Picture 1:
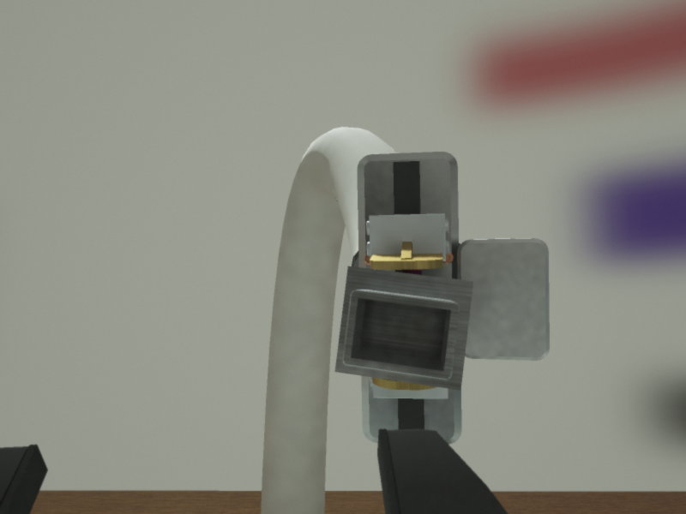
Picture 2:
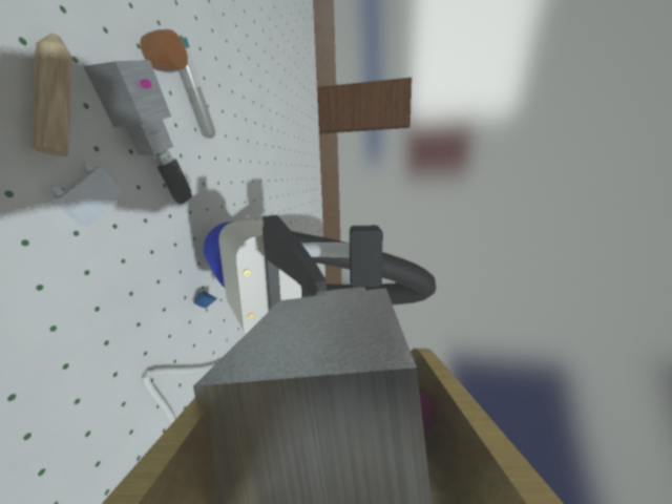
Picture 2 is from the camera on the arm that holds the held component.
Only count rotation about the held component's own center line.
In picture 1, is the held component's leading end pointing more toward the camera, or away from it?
toward
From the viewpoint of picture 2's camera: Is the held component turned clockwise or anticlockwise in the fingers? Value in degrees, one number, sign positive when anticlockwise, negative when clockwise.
8
